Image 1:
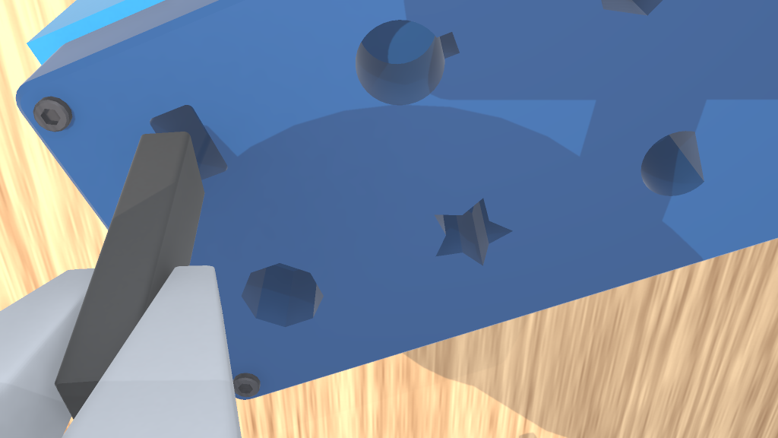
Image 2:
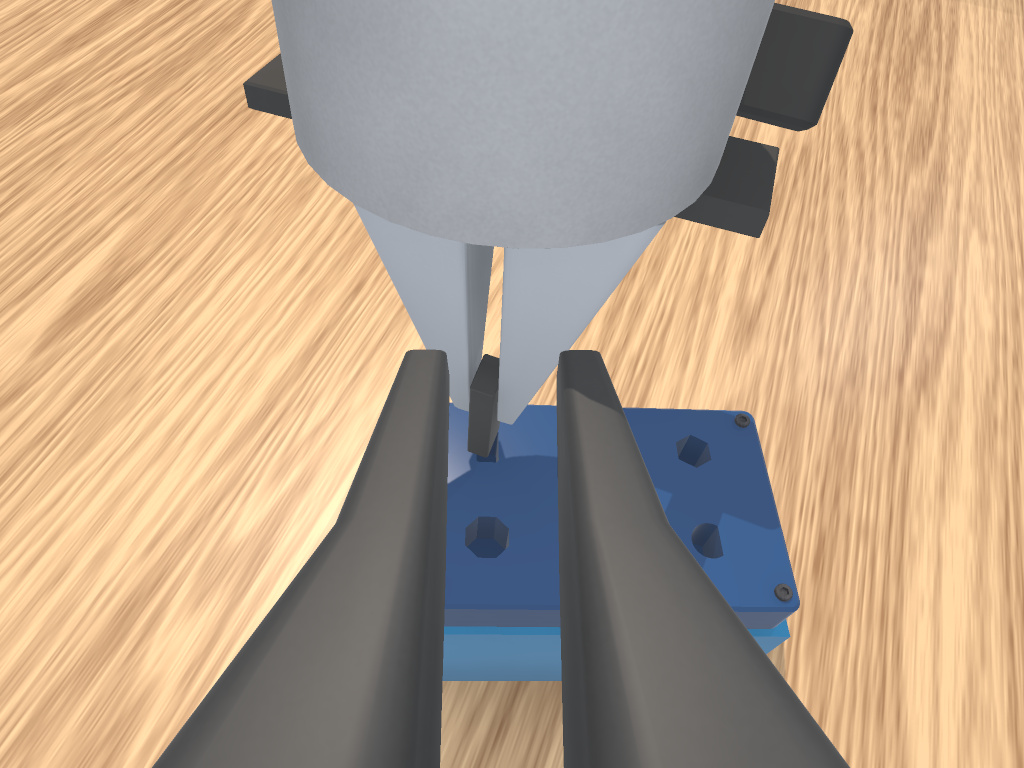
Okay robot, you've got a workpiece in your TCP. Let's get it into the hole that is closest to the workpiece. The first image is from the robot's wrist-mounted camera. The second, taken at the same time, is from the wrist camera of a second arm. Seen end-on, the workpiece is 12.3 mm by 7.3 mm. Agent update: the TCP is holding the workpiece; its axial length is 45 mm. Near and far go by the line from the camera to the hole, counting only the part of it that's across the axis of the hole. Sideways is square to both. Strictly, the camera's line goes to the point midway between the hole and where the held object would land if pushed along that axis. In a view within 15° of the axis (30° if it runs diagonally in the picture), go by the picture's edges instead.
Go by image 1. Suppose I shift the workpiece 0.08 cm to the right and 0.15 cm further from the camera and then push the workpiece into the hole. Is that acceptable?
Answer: No. That move goes the wrong way. Swing the workpiece's rear end 5.8 degrees to the left and 5.0 degrees nearer to the camera, pivoting on its tip. Roll it 19.6 degrees anticlockwise, as seen from its rear end. Move the workpiece 0.08 cm to the right and 0.15 cm nearer to the camera. Then guide it straight in.
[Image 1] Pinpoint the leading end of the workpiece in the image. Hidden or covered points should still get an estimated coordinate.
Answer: (174, 165)
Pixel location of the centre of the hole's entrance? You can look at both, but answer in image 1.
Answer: (189, 145)
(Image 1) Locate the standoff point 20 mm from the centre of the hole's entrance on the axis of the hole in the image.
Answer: (158, 213)
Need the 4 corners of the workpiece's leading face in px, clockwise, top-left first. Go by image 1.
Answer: (139, 133), (189, 130), (205, 195), (159, 198)
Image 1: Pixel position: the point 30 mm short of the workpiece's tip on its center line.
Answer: (134, 310)
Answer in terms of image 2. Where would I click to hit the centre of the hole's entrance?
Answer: (487, 445)
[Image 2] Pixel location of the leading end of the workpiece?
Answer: (483, 438)
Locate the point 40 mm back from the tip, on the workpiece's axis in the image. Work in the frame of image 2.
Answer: (488, 383)
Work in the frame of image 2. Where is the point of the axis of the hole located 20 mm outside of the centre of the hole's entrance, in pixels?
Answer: (490, 413)
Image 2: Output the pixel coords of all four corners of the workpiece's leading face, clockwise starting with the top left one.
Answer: (479, 419), (499, 426), (487, 458), (466, 451)
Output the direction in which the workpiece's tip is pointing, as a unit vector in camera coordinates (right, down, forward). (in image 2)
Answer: [-0.07, 0.46, 0.89]
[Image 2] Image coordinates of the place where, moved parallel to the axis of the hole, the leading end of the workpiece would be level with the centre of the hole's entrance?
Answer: (482, 446)
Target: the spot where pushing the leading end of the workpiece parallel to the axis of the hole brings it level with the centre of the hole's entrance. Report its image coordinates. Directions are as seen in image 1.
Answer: (181, 150)
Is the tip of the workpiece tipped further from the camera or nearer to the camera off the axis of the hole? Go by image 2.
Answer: further
